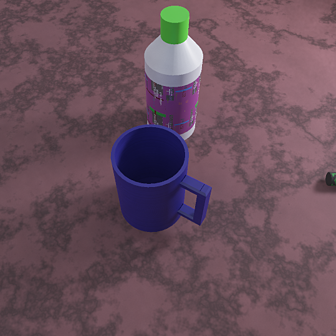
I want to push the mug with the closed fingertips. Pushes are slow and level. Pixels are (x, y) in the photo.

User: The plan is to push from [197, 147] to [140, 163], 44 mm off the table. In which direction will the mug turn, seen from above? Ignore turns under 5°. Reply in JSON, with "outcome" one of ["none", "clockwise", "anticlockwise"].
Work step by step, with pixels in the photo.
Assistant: In the photo, it goes mostly left.
The center of mass is at [156, 186].
The push's line passes above the center of mass.
Pushing left, above the center of mass, turns it counterclockwise.
Answer: {"outcome": "anticlockwise"}
